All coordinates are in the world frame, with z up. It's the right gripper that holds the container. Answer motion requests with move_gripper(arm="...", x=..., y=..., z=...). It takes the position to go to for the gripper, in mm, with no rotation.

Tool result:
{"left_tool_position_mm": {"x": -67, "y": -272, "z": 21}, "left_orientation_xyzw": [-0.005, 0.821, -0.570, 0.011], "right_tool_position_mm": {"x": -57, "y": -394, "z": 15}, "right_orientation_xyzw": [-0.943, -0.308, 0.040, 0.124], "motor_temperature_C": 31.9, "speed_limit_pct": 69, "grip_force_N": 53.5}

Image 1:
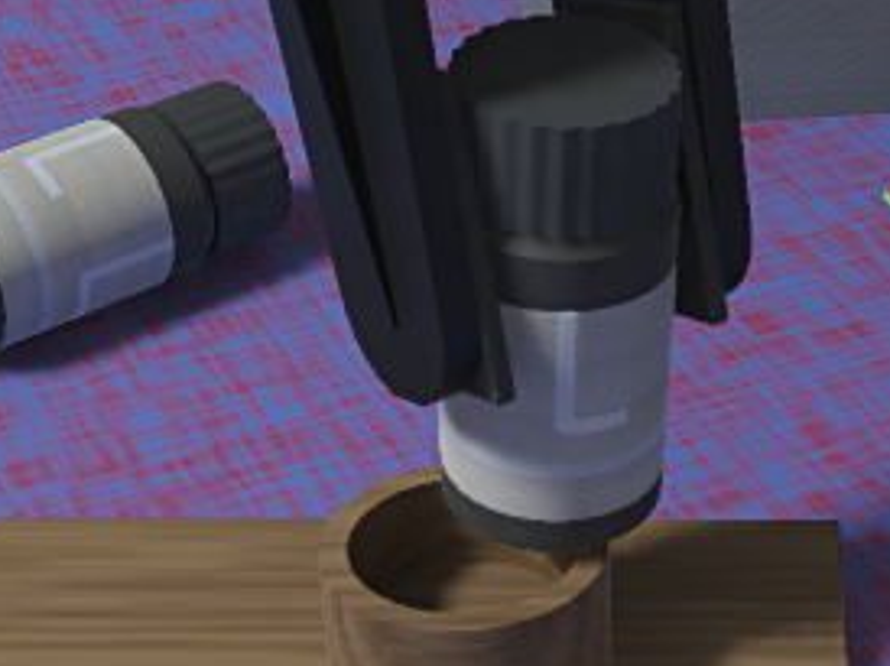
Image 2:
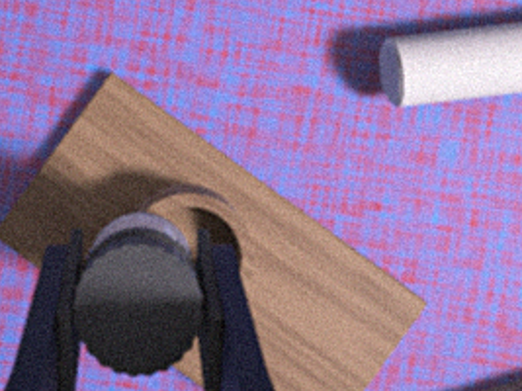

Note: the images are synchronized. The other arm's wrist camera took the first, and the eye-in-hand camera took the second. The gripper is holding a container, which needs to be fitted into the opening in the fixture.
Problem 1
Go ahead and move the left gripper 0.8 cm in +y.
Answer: move_gripper(arm="left", x=-67, y=-264, z=21)
